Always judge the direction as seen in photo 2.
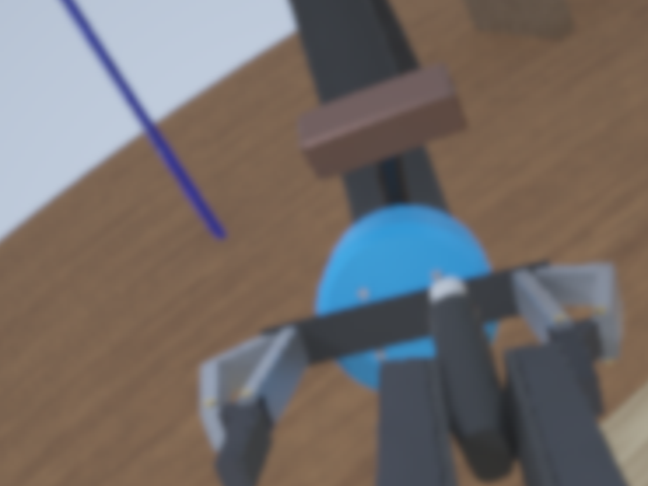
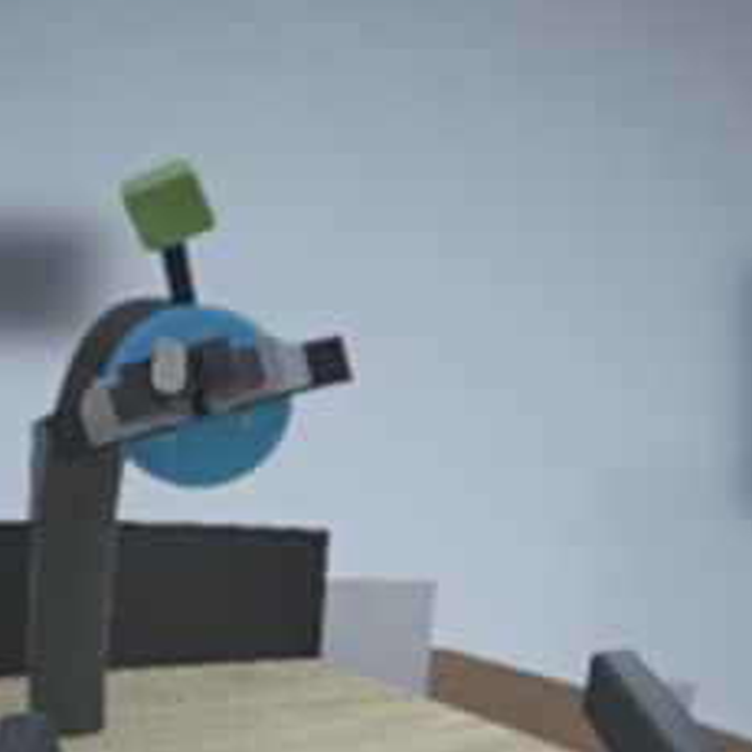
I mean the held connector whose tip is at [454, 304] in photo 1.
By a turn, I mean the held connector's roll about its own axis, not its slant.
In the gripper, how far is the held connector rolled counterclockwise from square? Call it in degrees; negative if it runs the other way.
-18

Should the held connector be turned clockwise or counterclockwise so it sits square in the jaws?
Counterclockwise
